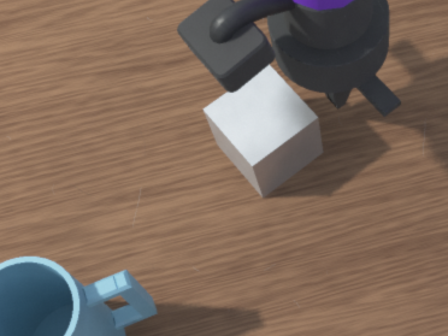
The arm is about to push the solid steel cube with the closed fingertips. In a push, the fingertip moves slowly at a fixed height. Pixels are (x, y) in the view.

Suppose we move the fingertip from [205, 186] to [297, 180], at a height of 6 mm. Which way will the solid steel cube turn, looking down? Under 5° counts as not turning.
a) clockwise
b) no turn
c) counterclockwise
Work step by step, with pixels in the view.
In the view, it goes mostly right.
The center of mass is at [265, 131]. Projected to the push's height, it's at [269, 145].
The push's line passes below the center of mass.
Pushing right, below the center of mass, turns it counterclockwise.
Answer: c
